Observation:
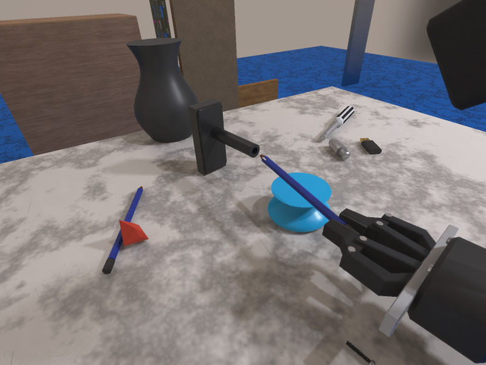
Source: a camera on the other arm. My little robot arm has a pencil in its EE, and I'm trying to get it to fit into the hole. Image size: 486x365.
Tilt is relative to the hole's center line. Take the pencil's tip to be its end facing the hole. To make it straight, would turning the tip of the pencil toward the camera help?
Yes

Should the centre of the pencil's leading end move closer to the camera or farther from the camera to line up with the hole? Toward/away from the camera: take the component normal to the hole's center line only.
farther

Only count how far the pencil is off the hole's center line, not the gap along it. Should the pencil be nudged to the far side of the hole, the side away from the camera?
Yes
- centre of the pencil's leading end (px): (259, 154)
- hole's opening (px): (254, 151)
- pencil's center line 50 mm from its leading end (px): (289, 180)
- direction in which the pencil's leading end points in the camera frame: [-0.51, -0.54, 0.67]
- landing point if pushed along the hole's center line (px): (251, 150)
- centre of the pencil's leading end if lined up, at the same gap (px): (262, 154)
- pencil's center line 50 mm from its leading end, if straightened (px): (298, 172)
